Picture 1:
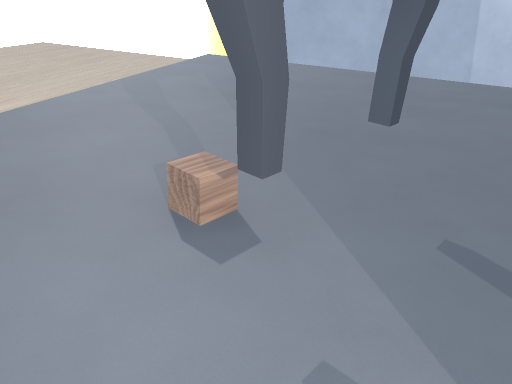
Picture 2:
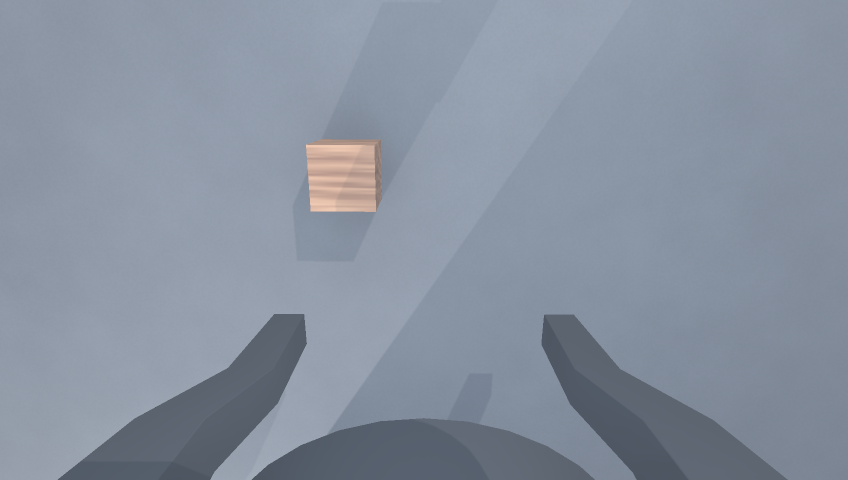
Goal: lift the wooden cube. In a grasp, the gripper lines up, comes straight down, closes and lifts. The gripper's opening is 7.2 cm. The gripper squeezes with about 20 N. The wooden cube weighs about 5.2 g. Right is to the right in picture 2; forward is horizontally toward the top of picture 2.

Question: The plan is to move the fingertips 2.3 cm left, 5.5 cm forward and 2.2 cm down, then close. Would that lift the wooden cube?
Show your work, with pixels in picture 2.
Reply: Open fingertips: (235, 138) and (464, 138)
Their height above the table: 1.4 cm
Way in: clear.
The fingers overlap it by 0.6 cm from their tips.
Width at the pads: 2.0 cm
Once gripped, the pads press on it head-on.
Weight: about 5.2 g
Center of mass: (347, 173), 0.9 cm horizontally from the middle of where it's gripped
The pads can hold that.
Answer: Yes

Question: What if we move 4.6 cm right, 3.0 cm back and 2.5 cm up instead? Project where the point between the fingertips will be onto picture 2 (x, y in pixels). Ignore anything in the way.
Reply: (595, 476)

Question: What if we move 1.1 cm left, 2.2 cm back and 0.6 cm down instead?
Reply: (389, 380)

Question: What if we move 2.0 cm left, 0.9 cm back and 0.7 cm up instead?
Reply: (357, 368)

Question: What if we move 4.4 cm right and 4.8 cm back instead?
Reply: (553, 457)

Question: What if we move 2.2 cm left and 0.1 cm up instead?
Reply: (351, 331)

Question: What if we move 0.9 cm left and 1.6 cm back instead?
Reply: (395, 375)

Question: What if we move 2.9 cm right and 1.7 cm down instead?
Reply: (510, 305)
